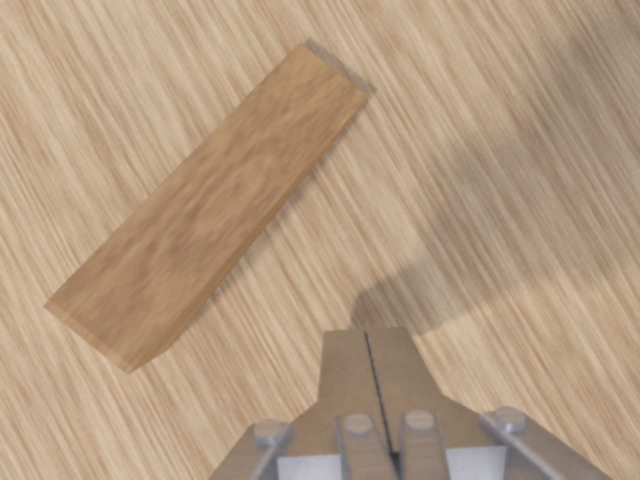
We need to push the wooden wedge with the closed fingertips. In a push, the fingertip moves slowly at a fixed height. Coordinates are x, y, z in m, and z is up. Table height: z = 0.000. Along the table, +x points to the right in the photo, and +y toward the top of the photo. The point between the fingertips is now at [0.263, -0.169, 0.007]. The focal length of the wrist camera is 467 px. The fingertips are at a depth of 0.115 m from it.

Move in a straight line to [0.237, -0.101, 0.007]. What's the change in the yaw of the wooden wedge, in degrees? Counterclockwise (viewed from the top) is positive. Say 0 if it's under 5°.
33

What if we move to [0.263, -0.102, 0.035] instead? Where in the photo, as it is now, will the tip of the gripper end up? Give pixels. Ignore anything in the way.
[377, 22]
